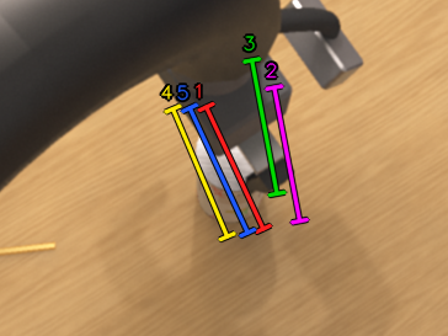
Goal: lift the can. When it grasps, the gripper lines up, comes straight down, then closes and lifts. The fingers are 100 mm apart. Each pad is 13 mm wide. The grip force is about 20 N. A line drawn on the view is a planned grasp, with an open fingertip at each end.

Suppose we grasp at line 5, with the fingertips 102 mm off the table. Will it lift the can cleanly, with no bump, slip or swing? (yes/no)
yes
